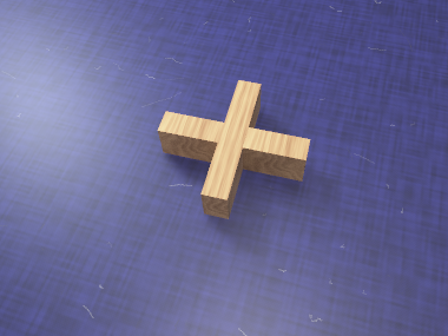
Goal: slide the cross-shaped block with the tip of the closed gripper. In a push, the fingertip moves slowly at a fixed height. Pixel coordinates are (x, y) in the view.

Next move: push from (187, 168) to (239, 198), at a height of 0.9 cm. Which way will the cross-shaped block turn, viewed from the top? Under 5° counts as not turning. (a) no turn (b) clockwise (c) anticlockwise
c

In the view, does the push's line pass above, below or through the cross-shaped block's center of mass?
Below it

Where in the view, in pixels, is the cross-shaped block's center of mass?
(233, 146)

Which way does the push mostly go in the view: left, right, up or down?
right
